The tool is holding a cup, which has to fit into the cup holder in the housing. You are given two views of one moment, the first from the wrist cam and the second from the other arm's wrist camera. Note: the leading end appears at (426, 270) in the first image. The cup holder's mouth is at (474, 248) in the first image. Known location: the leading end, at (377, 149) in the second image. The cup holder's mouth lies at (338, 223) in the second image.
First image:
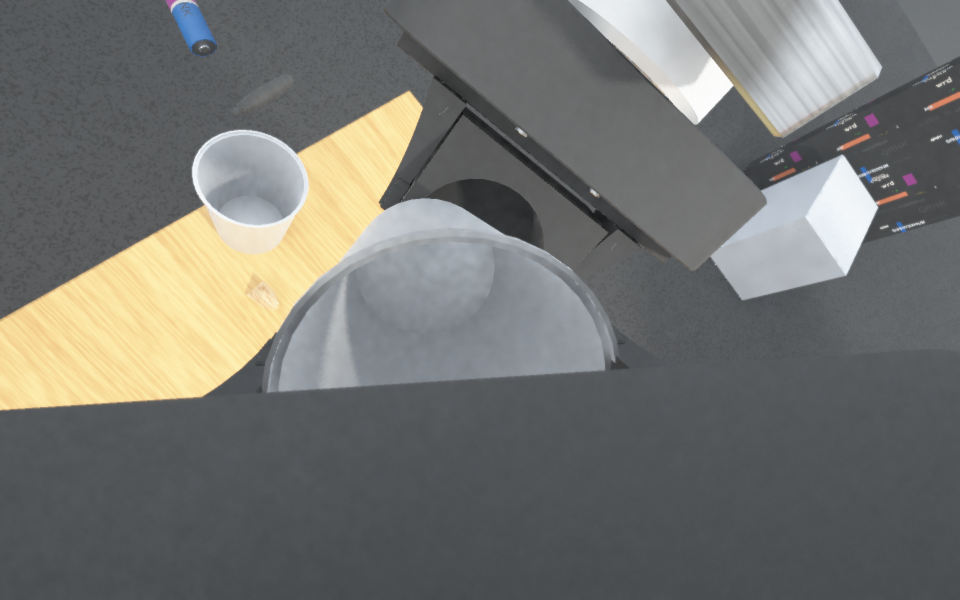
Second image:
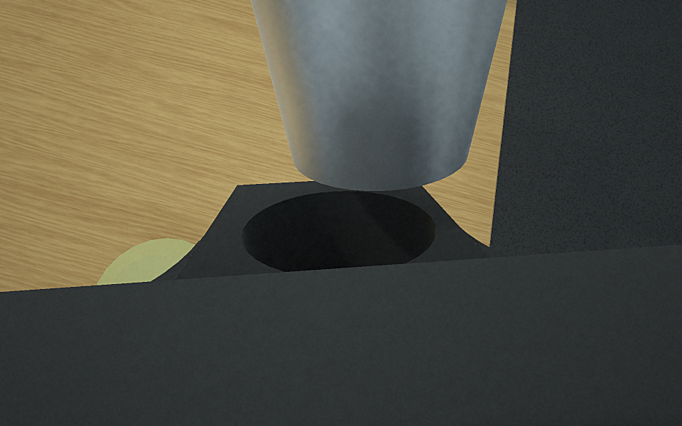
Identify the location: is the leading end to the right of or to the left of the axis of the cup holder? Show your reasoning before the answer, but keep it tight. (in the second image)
Leading end at (377, 149), cup holder at (338, 223)
Gap along the axis ≈ 18.5 mm
Pushed straight in, it lands at (377, 205)
Its miss has a component of 38.6 px to the right
Scale that way ≈ 3.24 px/mm
Offset = 38.6 / 3.24 = 11.9 mm
Answer: Right
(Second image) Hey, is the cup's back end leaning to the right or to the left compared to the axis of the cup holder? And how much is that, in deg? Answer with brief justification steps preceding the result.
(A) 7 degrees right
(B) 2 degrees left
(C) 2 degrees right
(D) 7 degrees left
Leading end at (377, 149)
30 mm back along its center line: (376, 37)
If it were straight, that would be at (379, 37)
The difference has a component of 3.4 px to the left
At about 3.86 px/mm, that's 3.4 / 3.86 = 0.9 mm
Its back end leans asin(0.9 / 30) = 2° that way, so its leading end points to the right
Answer: B
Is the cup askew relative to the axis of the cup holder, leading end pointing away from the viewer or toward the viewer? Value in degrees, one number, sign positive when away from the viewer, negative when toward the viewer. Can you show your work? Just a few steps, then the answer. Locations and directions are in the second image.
If it were straight, the cup would be seen about 77° from end-on
It's seen about 68° from end-on
Its back end leans 77 - 68 = 9° toward the viewer, so its leading end points away from the viewer
Answer: 9
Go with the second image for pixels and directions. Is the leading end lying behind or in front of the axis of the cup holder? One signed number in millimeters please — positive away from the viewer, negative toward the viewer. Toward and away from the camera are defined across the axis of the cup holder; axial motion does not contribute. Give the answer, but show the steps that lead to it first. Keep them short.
The second image: leading end at (377, 149), cup holder at (338, 223)
The first image: leading end at (426, 270), cup holder at (474, 248)
Let g be the gap along the axis, d the offset away from the second image's camera, and s the offset to the right in the second image
s ≈ 11.9 mm
In the second image it looks 21.9 mm out along the axis: 0.9 g + 0.42 d - 0.03 s = 21.9
In the first image it looks -17.7 mm across the axis (right is positive): -0.72 d - 0.69 s = -17.7
Solving: g = 18.6 mm, d = 13.2 mm
Answer: 13.2
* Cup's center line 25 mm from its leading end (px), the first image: (431, 295)
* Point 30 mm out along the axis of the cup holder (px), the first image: (476, 280)
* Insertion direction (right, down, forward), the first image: [-0.02, -0.47, 0.88]
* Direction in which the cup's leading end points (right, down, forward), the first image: [-0.16, -0.37, 0.91]
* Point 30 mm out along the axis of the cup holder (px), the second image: (334, 117)
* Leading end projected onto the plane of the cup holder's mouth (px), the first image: (430, 251)
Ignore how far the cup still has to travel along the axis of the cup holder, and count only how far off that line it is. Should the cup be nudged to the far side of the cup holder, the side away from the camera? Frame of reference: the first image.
No
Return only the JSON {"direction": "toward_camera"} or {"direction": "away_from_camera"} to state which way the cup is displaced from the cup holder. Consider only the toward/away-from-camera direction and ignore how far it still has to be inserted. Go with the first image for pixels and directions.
{"direction": "away_from_camera"}
